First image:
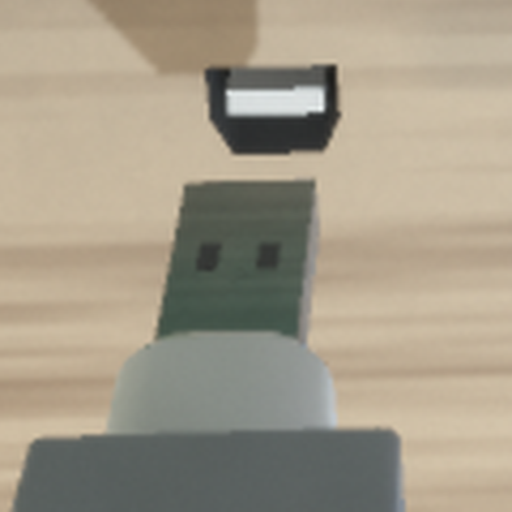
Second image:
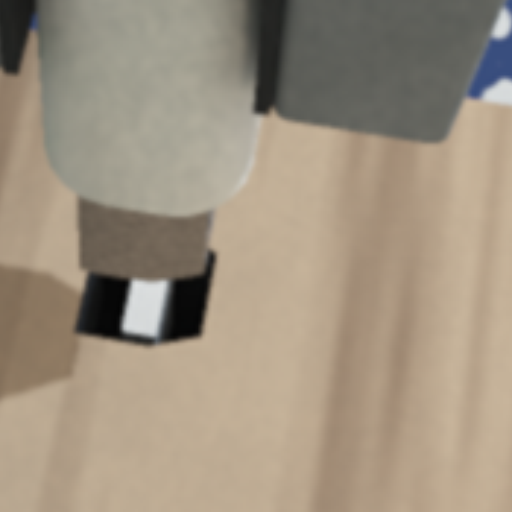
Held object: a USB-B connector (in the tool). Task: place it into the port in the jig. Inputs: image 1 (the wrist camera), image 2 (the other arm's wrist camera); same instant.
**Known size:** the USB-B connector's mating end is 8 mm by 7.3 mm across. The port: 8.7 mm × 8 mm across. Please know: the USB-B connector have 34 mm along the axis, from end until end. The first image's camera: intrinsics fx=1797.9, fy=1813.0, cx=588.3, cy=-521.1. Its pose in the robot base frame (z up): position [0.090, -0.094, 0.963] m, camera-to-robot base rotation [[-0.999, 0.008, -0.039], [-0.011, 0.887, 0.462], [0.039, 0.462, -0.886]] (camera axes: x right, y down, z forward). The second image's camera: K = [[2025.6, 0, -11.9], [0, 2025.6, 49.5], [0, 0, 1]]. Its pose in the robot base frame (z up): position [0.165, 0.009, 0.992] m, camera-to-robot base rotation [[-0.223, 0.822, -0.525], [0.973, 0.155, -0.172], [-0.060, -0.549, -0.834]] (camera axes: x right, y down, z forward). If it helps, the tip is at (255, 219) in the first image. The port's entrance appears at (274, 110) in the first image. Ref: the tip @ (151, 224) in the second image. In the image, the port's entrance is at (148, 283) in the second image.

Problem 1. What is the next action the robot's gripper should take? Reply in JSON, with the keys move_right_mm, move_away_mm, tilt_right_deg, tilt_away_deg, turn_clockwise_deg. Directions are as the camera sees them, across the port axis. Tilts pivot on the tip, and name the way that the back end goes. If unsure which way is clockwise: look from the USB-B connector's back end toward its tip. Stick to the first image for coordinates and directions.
{"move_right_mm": 0.2, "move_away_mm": -0.3, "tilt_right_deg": 0, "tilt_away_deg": 0, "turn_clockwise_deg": 0}
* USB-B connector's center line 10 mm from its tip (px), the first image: (233, 363)
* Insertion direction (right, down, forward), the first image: [-0.04, -0.46, 0.89]
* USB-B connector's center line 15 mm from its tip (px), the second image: (155, 93)
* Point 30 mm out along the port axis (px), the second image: (151, 22)
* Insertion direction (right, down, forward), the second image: [0.06, 0.55, 0.83]
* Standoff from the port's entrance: 9 mm
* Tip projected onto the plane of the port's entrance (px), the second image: (150, 287)
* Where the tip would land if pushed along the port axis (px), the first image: (271, 113)
